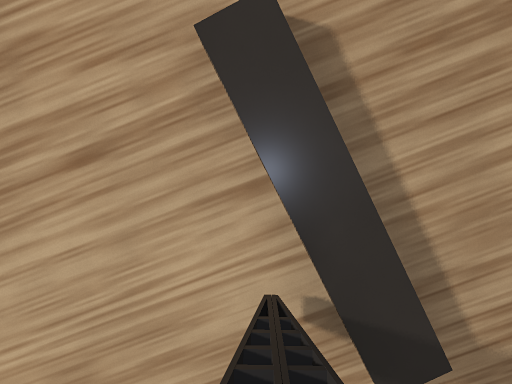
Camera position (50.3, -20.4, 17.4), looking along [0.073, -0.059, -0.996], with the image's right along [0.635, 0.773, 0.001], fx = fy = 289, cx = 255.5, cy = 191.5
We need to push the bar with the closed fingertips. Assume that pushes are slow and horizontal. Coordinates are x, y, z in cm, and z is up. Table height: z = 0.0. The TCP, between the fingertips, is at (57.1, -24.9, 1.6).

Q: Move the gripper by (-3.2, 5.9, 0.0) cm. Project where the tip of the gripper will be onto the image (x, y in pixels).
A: (317, 198)

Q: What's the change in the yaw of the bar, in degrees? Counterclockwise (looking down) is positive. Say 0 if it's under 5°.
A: 0

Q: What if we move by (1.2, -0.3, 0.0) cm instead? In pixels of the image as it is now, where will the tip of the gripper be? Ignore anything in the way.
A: (279, 326)

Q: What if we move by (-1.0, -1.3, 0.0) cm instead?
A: (241, 309)

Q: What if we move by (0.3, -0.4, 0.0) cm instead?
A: (269, 316)

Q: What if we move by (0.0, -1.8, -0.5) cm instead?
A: (246, 322)
